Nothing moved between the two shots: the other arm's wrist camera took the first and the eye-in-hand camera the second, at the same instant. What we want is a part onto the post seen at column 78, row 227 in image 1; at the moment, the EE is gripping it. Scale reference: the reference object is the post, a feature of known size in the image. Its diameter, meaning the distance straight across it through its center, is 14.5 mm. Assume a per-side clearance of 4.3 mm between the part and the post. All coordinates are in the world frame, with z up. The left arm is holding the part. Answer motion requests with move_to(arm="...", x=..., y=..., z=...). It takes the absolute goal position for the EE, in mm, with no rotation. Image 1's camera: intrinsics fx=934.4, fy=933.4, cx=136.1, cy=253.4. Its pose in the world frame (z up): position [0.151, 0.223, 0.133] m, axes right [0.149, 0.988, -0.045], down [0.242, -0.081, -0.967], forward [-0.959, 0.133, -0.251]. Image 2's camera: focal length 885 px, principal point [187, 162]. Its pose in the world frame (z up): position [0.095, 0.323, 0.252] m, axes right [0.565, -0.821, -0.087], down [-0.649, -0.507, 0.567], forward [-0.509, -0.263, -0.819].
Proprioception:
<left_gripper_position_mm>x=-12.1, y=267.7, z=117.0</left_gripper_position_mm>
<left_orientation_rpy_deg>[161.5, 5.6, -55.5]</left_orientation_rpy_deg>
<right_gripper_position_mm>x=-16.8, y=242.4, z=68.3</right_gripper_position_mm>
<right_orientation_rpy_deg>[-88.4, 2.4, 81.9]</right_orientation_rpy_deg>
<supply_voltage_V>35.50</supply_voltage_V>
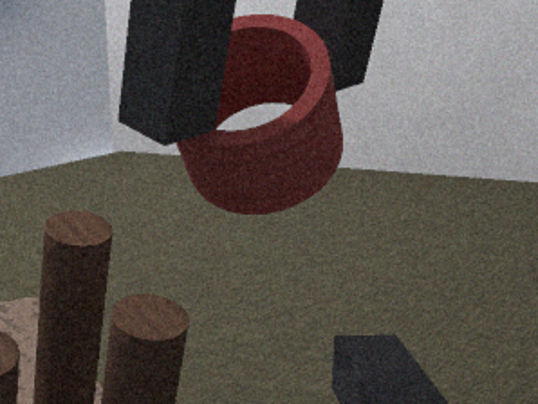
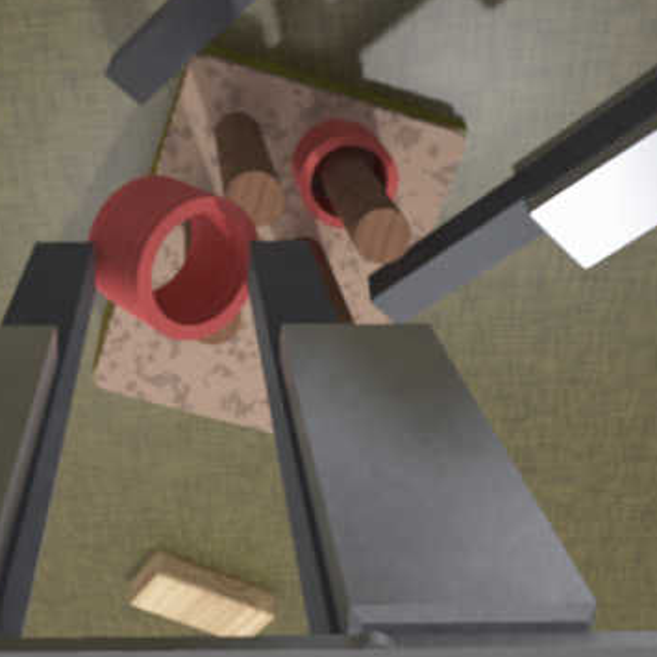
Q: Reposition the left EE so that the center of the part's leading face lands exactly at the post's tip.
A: move_to(arm="left", x=-36.6, y=234.1, z=99.5)
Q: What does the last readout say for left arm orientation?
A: [161.5, 5.6, -55.5]
